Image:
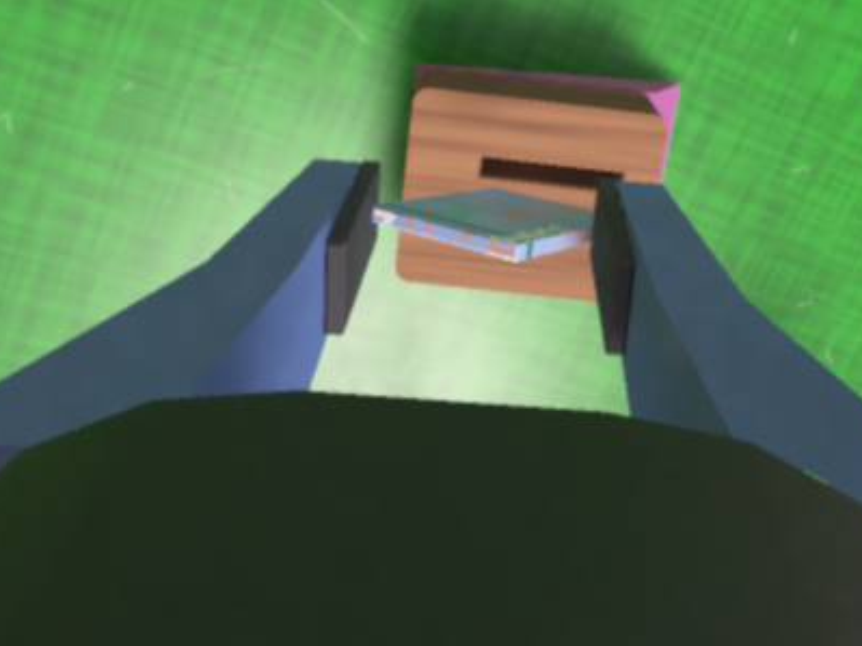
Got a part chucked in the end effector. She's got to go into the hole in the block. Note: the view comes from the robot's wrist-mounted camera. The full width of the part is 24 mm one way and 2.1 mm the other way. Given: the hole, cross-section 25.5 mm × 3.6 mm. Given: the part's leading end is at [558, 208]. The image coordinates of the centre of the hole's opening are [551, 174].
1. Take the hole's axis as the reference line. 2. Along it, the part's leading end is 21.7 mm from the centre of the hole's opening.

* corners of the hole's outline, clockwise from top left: [481, 156], [623, 173], [620, 192], [479, 176]
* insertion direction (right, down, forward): [-0.04, -0.29, 0.96]
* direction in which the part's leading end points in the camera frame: [0.53, -0.03, 0.85]
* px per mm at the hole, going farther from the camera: 5.3
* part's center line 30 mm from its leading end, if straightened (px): [579, 295]
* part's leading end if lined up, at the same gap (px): [563, 220]
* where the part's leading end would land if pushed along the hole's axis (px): [548, 164]
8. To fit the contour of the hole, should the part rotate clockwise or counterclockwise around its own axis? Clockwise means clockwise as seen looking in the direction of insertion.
clockwise
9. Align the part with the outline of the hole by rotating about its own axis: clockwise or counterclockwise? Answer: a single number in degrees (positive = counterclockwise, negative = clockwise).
-3
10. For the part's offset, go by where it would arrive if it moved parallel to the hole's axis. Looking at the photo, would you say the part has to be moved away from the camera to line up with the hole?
Yes
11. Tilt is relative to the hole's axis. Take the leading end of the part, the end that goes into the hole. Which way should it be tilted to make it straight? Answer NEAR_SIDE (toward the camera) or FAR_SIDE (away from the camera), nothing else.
NEAR_SIDE
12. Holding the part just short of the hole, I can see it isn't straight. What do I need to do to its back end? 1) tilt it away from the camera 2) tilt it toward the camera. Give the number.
1
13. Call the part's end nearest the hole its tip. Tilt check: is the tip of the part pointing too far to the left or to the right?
right
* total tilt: 37 deg
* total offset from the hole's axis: 2 mm
